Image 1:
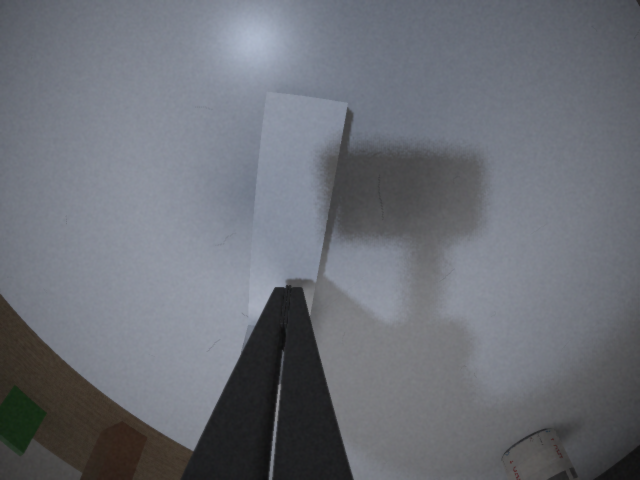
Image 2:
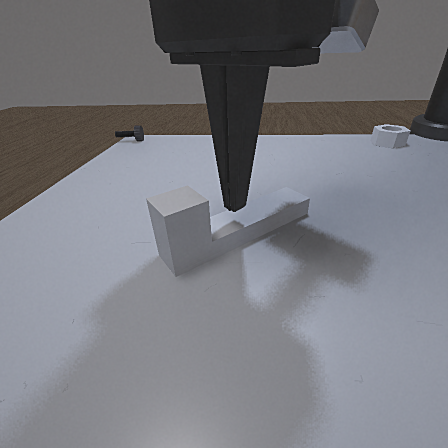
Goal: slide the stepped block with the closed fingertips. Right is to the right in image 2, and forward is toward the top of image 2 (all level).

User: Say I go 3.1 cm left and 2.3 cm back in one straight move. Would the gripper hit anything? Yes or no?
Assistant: Yes
